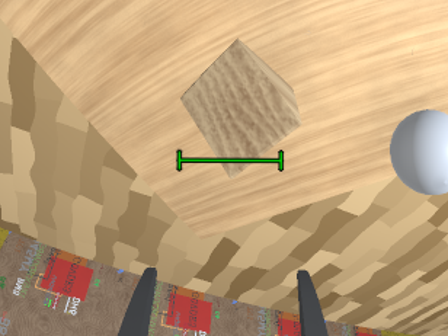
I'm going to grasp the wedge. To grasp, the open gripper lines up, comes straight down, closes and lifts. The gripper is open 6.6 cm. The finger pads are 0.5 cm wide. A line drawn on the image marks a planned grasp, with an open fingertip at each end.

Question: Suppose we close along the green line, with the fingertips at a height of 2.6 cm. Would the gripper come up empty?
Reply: Yes
